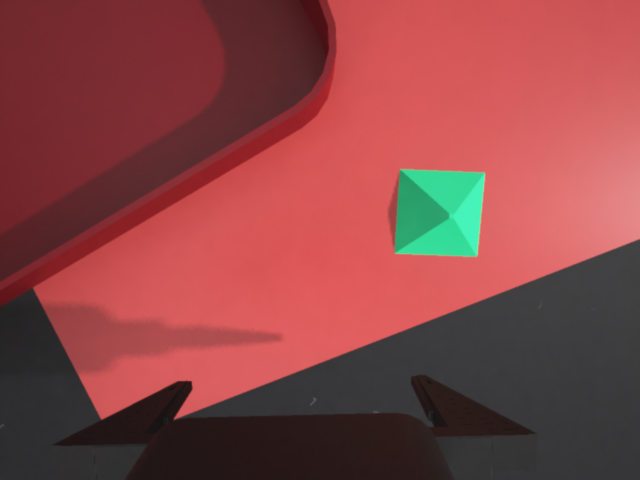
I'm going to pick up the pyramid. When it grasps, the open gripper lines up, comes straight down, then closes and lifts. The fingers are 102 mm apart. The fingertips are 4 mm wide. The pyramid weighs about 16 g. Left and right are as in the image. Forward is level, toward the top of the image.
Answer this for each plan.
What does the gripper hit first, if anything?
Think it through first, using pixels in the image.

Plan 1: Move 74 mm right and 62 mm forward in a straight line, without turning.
Path of the gripper's tip: [301, 382] to [467, 252]
Height above the table: 52 mm to 52 mm
Nothing is in the way.
Answer: Nothing
